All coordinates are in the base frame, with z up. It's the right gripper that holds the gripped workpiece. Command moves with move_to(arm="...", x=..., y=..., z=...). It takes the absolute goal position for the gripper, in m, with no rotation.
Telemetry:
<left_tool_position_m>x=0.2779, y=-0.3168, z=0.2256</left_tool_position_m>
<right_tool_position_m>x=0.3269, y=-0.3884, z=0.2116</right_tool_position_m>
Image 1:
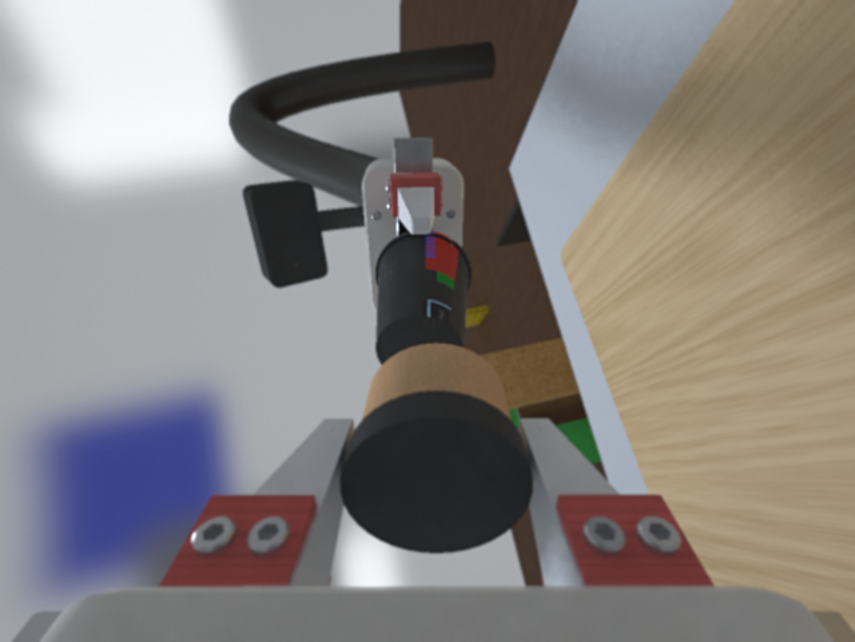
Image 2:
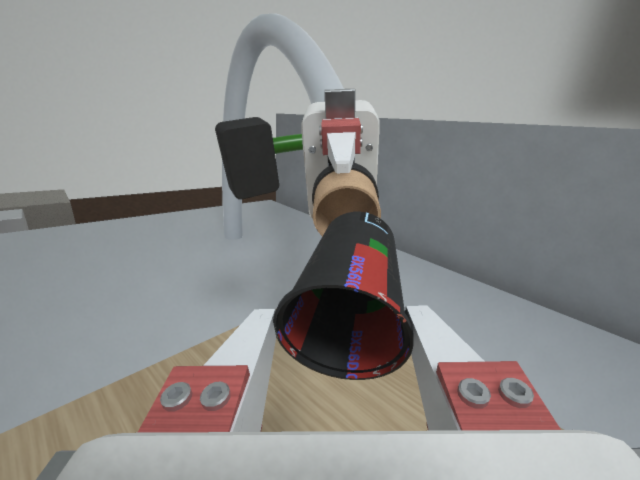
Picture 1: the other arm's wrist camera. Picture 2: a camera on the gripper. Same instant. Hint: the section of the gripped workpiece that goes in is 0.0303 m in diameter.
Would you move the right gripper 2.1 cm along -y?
move_to(arm="right", x=0.3269, y=-0.4094, z=0.2116)
